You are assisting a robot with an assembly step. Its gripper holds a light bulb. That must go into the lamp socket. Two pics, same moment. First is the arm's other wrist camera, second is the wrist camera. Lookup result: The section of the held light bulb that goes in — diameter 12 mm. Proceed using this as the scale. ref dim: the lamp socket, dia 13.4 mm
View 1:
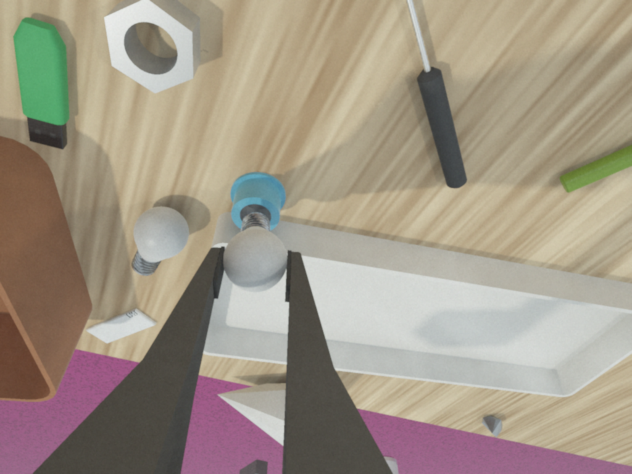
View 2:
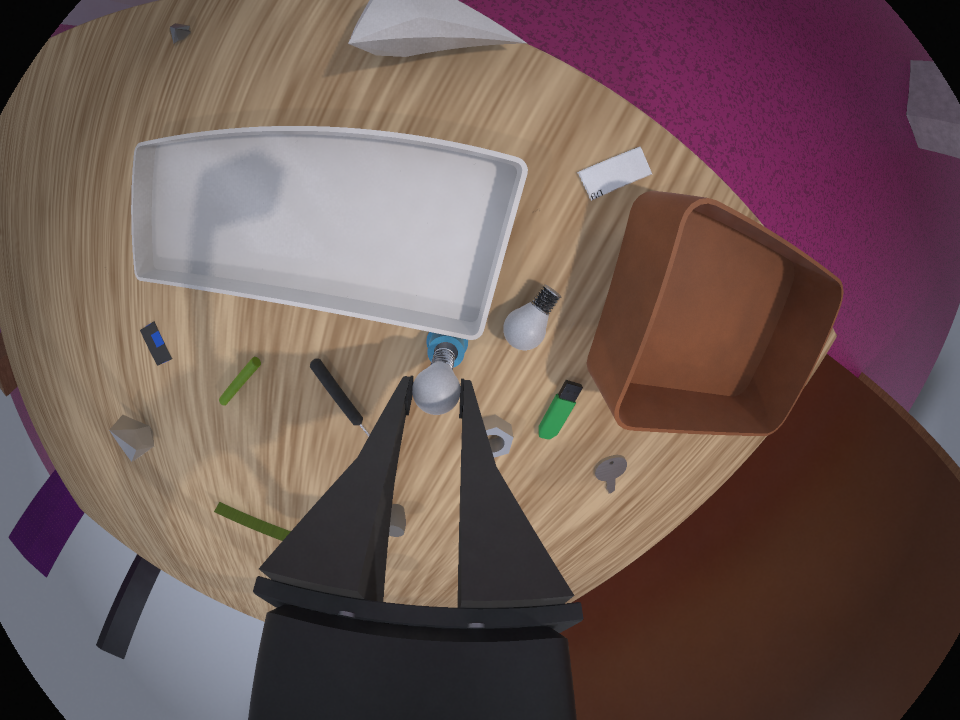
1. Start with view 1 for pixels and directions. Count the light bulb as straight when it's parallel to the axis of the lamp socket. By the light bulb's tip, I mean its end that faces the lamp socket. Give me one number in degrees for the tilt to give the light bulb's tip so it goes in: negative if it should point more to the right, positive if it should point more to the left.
-3°
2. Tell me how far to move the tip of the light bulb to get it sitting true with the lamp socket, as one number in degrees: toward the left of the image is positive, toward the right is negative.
-3°
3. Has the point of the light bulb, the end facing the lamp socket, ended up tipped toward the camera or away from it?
Away from it
